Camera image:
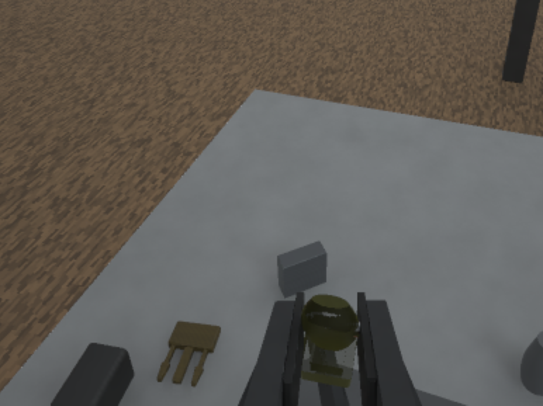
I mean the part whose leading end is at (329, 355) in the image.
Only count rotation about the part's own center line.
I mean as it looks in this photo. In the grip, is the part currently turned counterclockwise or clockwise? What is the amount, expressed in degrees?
clockwise, 10.0°
